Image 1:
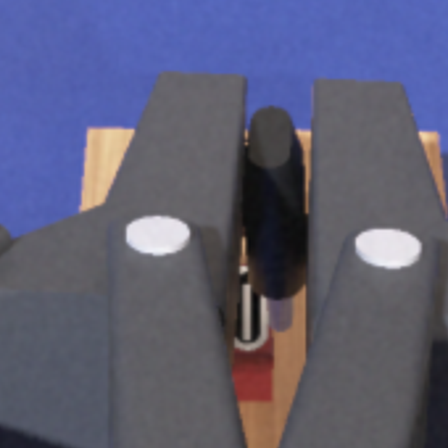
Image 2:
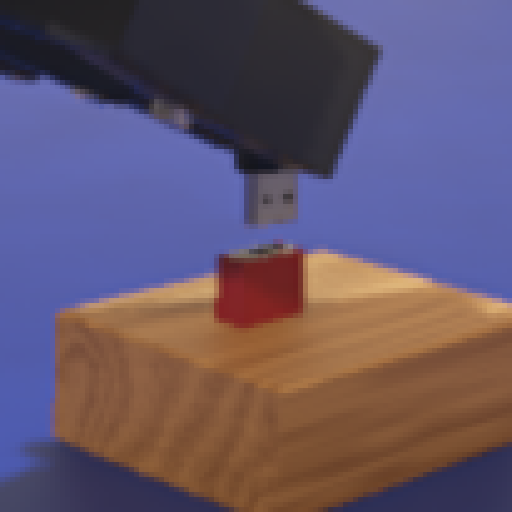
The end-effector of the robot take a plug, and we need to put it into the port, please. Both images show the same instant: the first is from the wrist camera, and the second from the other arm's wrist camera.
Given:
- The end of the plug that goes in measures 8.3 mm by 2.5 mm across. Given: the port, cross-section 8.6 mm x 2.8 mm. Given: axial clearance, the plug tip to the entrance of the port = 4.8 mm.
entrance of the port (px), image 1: (247, 307)
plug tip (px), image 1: (281, 297)
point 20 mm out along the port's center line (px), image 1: (248, 189)
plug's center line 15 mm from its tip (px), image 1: (274, 204)
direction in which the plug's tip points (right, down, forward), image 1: [0.10, 0.74, 0.66]
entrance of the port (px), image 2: (261, 250)
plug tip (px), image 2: (270, 222)
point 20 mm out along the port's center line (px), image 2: (267, 101)
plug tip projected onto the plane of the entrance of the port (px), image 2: (269, 258)
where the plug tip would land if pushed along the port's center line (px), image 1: (280, 323)

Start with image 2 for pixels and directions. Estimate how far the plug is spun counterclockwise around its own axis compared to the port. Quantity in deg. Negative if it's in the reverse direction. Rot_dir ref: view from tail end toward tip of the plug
-3

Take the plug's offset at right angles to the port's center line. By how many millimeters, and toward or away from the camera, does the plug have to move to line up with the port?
3.7 mm away from the camera.

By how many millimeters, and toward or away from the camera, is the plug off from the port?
3.7 mm toward the camera.

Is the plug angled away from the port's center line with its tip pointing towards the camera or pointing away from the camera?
towards

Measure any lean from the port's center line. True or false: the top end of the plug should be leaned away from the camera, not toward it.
False

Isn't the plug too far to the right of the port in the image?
Yes

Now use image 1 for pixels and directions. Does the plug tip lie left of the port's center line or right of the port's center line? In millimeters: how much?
3.4 mm right

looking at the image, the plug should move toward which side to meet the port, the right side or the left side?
the left side

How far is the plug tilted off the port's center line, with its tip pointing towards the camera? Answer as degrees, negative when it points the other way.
1

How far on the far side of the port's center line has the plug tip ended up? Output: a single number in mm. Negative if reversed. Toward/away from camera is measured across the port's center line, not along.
-1.8
